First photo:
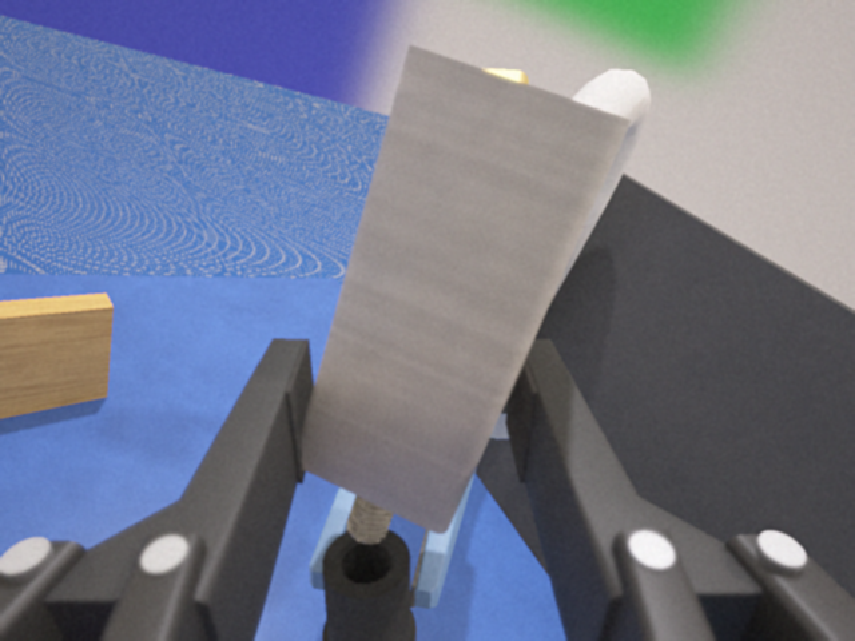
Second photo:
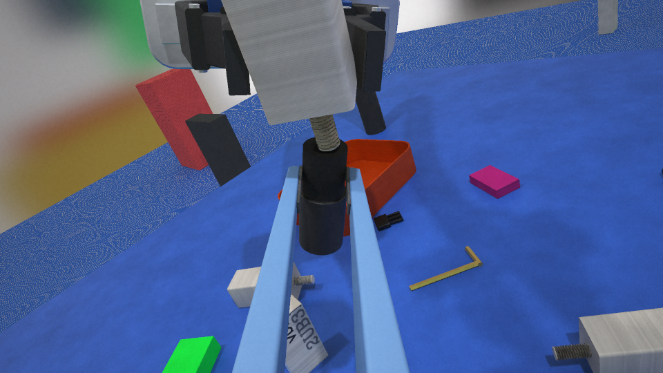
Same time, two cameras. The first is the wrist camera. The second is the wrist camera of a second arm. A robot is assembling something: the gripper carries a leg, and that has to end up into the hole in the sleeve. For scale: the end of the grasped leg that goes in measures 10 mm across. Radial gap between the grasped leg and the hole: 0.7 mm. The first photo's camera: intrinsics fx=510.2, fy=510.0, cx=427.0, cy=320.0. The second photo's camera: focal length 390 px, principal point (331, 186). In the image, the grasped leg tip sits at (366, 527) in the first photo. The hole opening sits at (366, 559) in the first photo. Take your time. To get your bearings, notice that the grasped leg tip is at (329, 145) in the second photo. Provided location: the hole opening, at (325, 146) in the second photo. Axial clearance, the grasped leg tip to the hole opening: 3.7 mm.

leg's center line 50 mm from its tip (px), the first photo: (432, 346)
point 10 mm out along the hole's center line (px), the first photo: (365, 526)
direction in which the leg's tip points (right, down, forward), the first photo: [-0.31, 0.87, 0.37]
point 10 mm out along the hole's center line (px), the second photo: (326, 126)
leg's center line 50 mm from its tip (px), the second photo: (294, 28)
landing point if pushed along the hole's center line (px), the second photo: (328, 152)
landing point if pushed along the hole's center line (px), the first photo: (366, 538)
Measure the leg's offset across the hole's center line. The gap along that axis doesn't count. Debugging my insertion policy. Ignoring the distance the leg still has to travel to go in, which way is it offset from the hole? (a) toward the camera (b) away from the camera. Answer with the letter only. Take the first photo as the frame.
b
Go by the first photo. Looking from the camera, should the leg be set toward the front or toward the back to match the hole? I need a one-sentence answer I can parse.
It should be set toward the front.
